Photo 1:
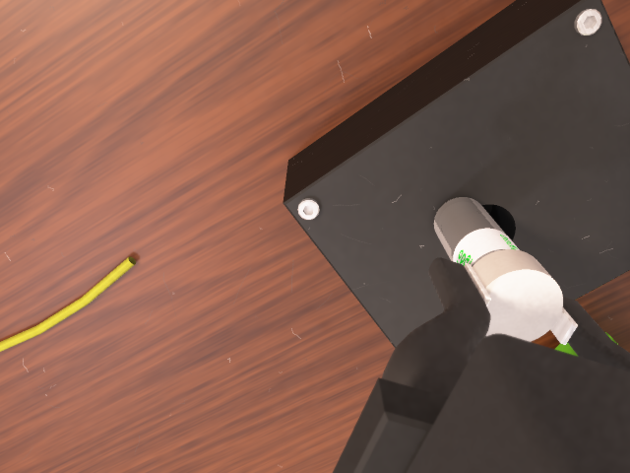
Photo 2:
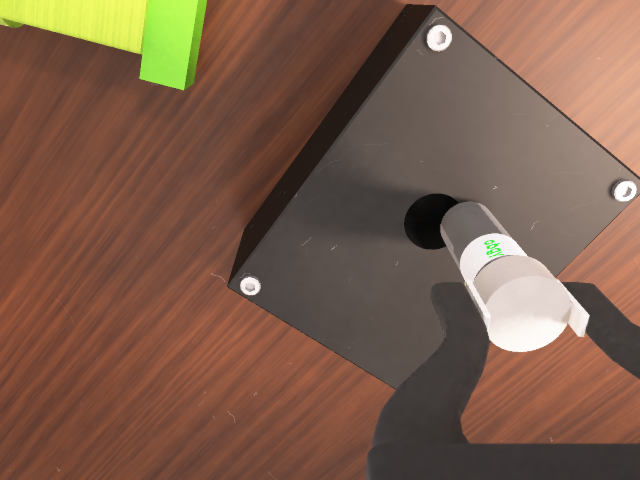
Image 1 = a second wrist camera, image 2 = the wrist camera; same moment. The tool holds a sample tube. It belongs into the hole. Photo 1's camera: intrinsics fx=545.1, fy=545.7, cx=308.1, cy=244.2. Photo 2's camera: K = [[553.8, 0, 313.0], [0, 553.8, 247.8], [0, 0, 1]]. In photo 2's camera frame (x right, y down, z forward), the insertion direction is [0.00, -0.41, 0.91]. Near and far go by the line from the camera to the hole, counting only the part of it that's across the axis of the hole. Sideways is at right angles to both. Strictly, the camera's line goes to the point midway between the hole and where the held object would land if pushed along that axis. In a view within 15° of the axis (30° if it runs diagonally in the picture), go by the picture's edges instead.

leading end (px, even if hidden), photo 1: (459, 220)
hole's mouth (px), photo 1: (485, 232)
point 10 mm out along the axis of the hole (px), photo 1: (496, 245)
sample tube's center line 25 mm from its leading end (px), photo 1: (483, 256)
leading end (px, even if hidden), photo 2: (465, 225)
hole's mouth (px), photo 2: (434, 222)
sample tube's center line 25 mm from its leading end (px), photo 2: (490, 261)
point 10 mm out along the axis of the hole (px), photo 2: (441, 235)
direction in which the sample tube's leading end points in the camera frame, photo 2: [0.00, -0.41, 0.91]
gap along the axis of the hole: 0.1 mm
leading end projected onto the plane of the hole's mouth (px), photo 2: (465, 225)
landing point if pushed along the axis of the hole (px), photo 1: (458, 220)
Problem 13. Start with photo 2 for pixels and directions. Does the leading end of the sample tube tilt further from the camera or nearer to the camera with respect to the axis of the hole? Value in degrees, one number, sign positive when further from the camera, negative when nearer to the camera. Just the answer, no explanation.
0
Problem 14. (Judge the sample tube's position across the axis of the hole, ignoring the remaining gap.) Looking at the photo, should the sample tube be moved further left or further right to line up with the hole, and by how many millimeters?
Further left, 7.3 mm
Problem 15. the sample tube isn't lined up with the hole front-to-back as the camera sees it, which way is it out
back, away from the camera
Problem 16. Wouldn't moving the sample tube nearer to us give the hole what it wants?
Yes
